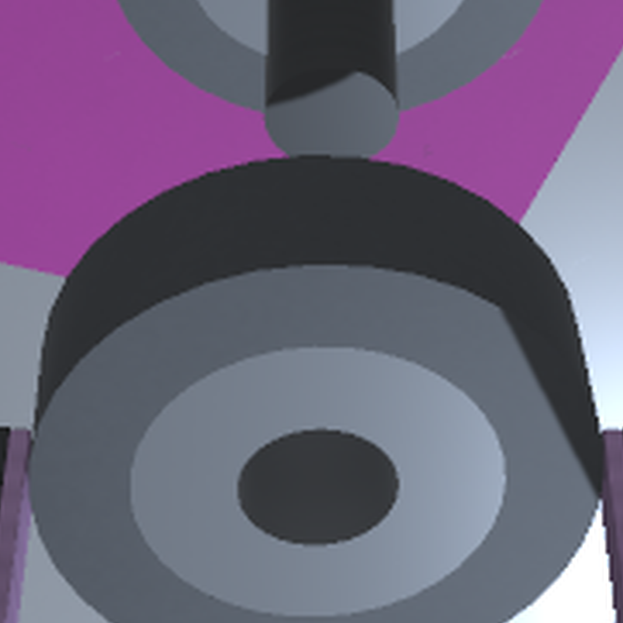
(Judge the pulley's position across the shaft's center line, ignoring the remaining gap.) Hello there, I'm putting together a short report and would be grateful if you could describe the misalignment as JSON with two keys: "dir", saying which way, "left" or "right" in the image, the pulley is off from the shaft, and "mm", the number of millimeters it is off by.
{"dir": "left", "mm": 1.4}
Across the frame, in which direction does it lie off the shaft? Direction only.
left
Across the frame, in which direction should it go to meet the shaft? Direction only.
right
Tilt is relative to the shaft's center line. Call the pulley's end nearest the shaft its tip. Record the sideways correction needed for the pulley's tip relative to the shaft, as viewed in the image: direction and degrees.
Right, 2.3°
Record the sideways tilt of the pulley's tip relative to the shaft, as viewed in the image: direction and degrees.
Left, 2.3°
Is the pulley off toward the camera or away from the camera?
away from the camera
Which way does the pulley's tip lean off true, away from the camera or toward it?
Away
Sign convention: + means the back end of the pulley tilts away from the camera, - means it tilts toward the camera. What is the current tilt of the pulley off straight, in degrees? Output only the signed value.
-7.9
